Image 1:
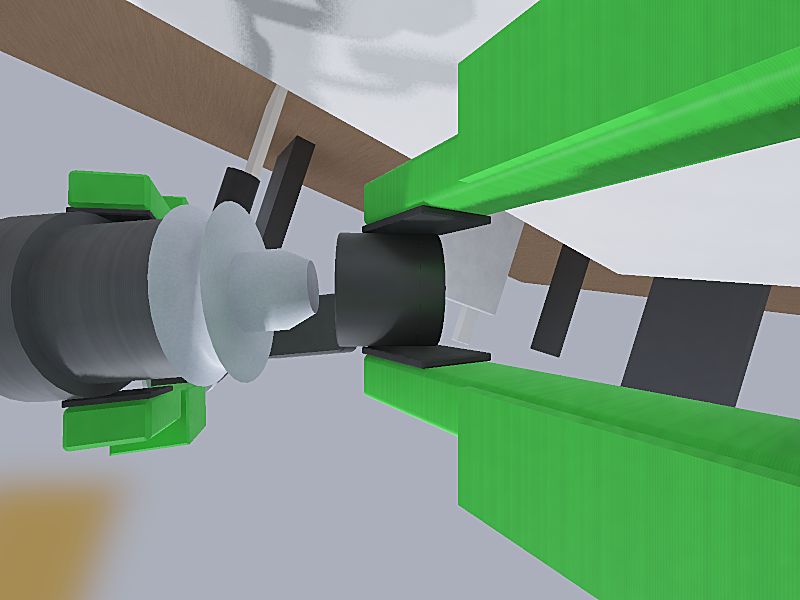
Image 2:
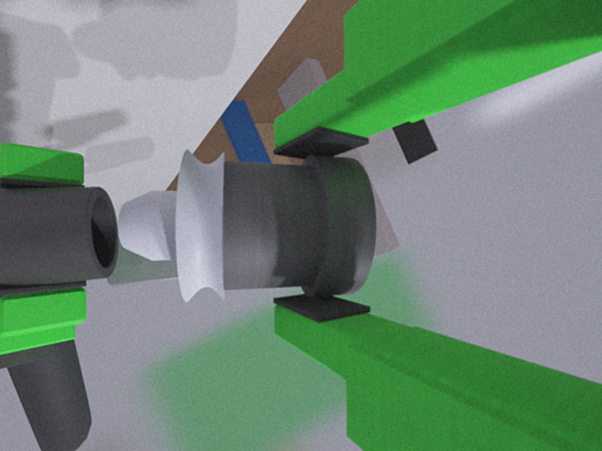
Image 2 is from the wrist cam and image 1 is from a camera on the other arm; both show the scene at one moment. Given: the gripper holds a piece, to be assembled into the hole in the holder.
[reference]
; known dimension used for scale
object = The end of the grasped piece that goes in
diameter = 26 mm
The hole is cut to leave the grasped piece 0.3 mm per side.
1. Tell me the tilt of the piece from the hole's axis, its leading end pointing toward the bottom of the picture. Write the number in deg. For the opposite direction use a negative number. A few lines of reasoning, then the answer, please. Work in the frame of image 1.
Leading end at [313, 286]
50 mm back along its center line: [157, 299]
If it were straight, that would be at [149, 285]
The difference has a component of 14.0 px toward the bottom of the picture
At about 3.17 px/mm, that's 14.0 / 3.17 = 4.4 mm
Its rear end leans asin(4.4 / 50) = 5° that way, so its leading end points toward the top of the picture
Answer: -5
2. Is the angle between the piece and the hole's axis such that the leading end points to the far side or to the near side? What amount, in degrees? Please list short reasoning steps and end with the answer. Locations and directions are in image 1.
Leading end at [313, 286]
50 mm back along its center line: [157, 299]
If it were straight, that would be at [149, 285]
The difference has a component of 5.9 px to the far side
At about 1.78 px/mm, that's 5.9 / 1.78 = 3.3 mm
Its rear end leans asin(3.3 / 50) = 4° that way, so its leading end points to the near side
Answer: 4° to the near side
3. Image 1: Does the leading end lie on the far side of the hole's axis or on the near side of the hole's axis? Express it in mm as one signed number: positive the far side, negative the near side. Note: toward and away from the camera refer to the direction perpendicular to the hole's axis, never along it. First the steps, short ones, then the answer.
Leading end at [313, 286], hole at [339, 289]
Gap along the axis ≈ 8.8 mm
Pushed straight in, it lands at [341, 287]
Its miss has a component of 1.6 px to the far side
Scale that way ≈ 0.24 px/mm
Offset = 1.6 / 0.24 = 6.7 mm
Answer: 6.7
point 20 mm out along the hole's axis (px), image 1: [272, 289]
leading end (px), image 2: [127, 225]
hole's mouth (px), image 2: [105, 232]
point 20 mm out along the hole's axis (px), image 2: [163, 228]
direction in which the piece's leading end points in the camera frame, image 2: [-0.97, 0.00, -0.23]
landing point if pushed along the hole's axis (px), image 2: [98, 227]
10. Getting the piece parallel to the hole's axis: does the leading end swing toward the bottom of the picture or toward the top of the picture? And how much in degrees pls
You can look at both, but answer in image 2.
4° down
